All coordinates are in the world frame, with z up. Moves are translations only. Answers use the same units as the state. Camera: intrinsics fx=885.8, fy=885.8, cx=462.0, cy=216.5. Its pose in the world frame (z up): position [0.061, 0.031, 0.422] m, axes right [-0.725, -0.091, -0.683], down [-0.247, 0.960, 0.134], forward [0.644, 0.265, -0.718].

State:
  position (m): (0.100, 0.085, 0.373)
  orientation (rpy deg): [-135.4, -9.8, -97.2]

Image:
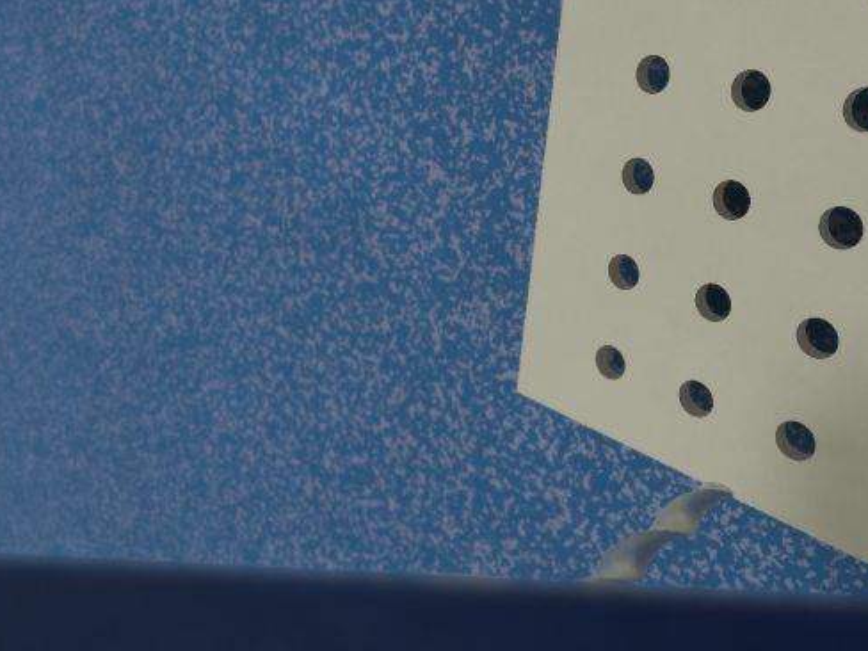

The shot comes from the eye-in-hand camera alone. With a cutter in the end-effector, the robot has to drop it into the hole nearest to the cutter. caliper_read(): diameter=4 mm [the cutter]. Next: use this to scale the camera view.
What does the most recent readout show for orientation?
[-135.4, -9.8, -97.2]
